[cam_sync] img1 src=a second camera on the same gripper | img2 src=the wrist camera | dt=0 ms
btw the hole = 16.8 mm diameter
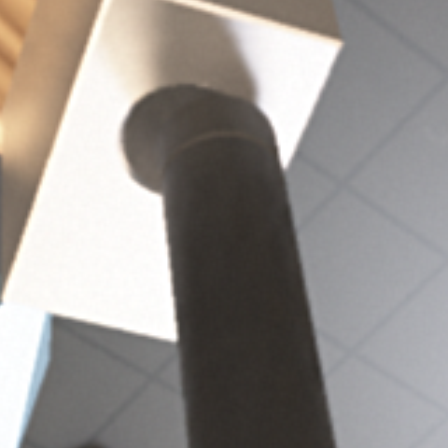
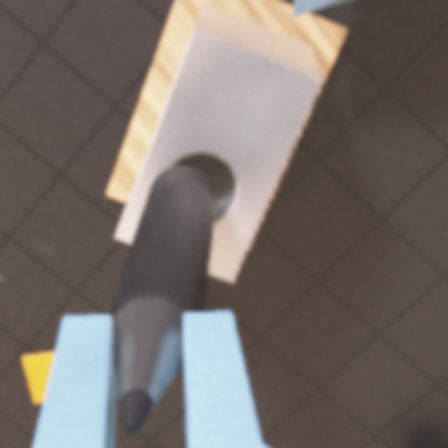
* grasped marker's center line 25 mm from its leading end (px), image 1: (233, 257)
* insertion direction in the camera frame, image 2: [0.10, -0.46, 0.88]
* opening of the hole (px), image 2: (201, 189)
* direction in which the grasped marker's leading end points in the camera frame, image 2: [0.10, -0.46, 0.88]
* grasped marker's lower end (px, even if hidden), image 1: (216, 144)
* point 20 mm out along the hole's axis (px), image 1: (194, 229)
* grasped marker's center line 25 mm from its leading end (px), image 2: (174, 233)
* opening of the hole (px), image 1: (183, 142)
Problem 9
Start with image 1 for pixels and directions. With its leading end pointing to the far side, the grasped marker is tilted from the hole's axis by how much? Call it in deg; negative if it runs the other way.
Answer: 0
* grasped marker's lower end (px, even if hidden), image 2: (182, 198)
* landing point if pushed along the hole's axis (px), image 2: (183, 194)
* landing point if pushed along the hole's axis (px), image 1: (214, 131)
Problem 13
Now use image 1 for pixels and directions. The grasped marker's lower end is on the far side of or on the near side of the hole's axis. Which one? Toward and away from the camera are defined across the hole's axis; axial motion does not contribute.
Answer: near side
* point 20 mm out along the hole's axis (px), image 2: (196, 215)
